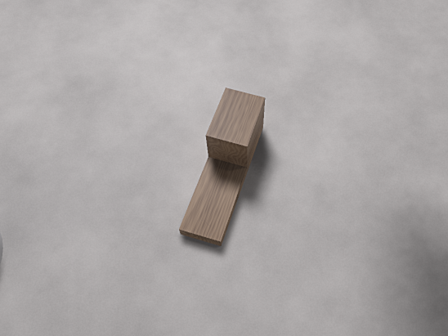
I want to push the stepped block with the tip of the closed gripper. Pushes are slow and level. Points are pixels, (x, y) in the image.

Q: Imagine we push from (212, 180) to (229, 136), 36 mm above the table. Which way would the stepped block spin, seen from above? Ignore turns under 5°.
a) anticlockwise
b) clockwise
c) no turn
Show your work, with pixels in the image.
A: In the image, it goes mostly up.
The center of mass is at (231, 148). Projected to the push's height, it's at (230, 134).
The push's line passes through the center of mass.
Pushing up, through the center of mass, slides it with almost no turn.
Answer: c
